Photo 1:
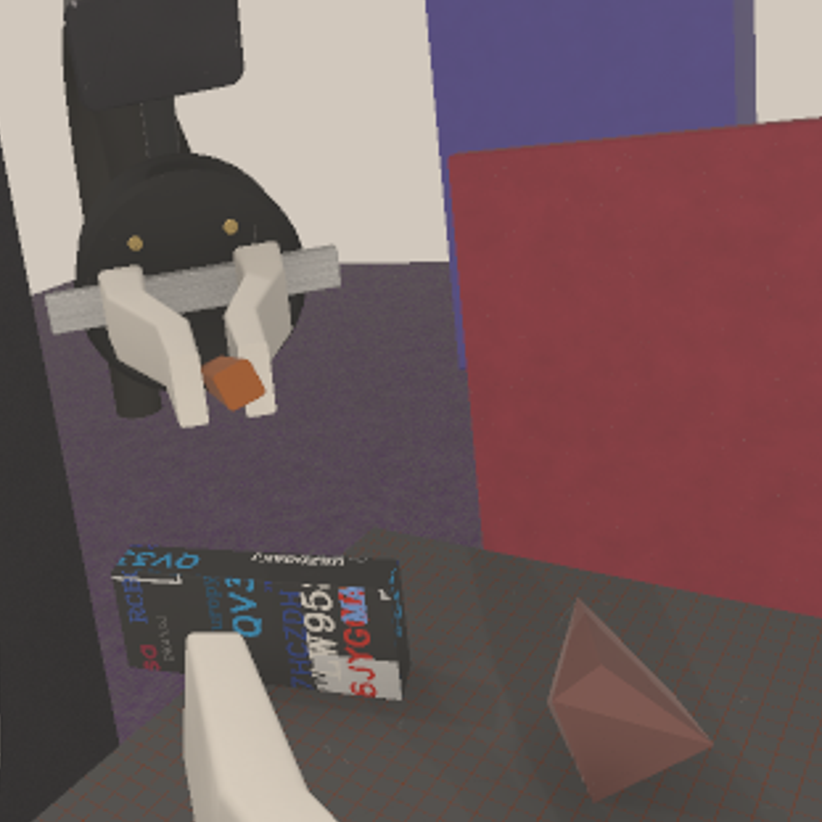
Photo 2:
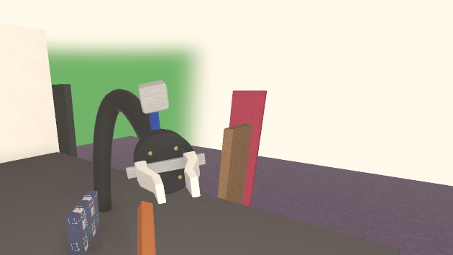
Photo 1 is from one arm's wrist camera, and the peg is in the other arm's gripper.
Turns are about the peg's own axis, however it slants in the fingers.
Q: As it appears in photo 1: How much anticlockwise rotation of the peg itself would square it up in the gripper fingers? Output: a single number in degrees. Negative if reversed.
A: -19
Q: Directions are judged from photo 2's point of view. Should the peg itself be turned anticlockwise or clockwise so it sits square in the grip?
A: Anticlockwise
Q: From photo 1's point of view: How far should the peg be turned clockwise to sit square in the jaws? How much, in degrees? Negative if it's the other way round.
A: 19
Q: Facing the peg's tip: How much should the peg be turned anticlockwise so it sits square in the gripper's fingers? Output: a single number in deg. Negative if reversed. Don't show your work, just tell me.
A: -19
